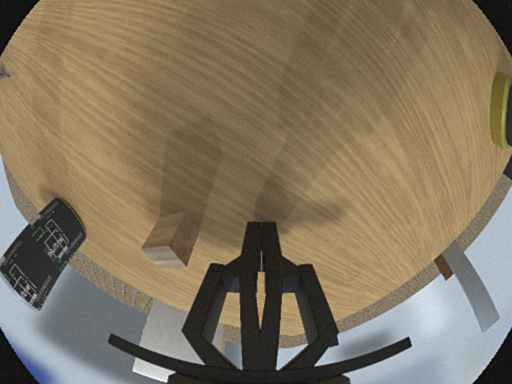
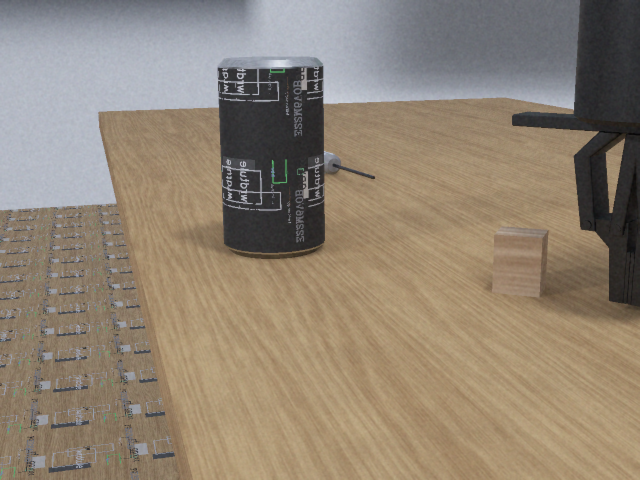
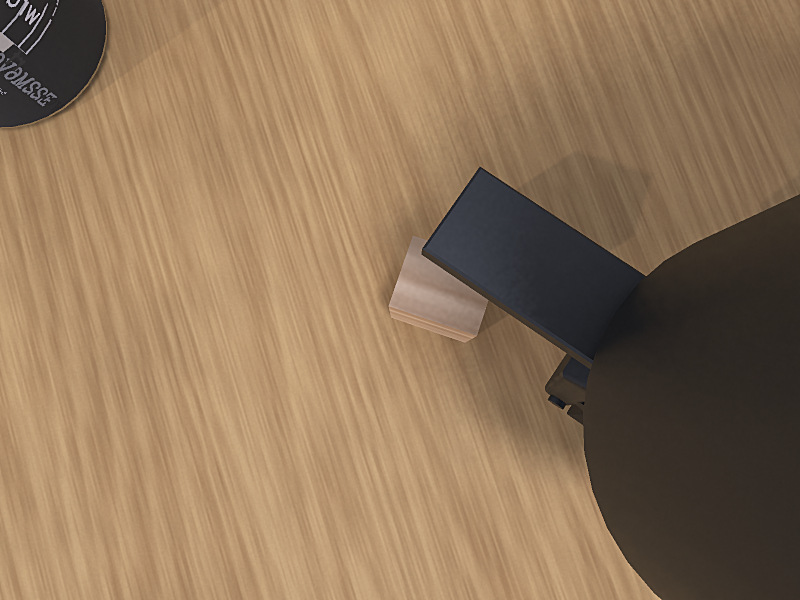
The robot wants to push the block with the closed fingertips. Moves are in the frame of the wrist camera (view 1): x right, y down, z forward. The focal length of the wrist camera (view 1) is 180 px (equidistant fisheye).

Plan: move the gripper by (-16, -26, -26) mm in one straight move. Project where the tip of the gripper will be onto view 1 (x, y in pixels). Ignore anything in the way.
(231, 193)

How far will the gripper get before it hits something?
All the way
